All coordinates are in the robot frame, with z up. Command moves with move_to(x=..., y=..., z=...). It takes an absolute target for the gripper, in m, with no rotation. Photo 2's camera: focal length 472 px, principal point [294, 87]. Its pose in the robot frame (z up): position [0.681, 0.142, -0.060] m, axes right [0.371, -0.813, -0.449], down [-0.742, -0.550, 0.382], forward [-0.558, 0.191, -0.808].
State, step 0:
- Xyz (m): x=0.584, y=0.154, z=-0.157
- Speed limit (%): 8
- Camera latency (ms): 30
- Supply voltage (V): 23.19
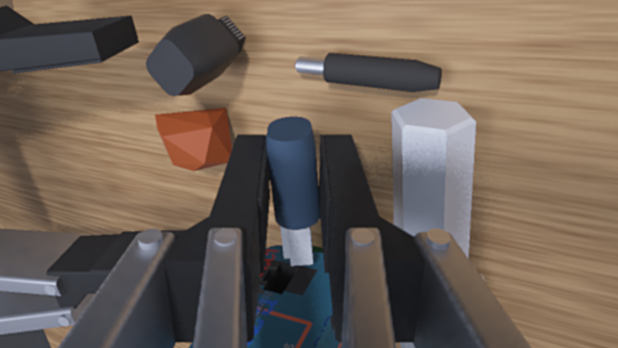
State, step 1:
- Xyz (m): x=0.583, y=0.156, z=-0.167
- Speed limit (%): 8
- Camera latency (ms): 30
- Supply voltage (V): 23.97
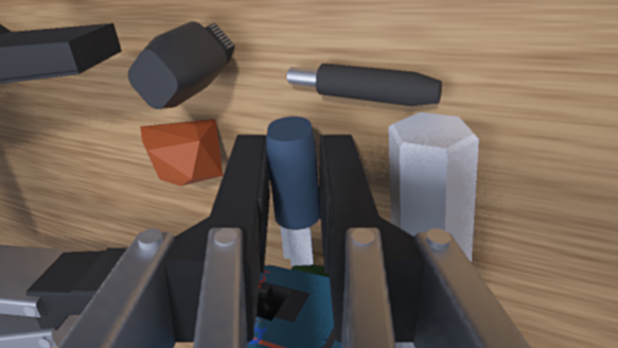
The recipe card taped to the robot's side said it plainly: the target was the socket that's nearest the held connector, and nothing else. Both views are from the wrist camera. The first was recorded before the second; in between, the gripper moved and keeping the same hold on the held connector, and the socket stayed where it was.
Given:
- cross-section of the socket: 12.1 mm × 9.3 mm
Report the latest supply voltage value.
23.97 V

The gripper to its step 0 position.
move_to(x=0.584, y=0.154, z=-0.157)
